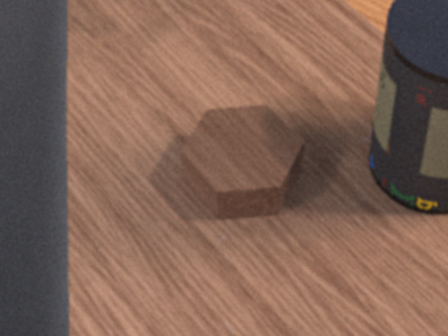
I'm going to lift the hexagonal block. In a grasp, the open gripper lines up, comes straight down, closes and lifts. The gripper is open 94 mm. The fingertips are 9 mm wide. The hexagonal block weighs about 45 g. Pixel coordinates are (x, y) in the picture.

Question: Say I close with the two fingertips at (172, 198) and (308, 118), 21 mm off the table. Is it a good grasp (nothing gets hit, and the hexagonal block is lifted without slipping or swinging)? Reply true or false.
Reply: true
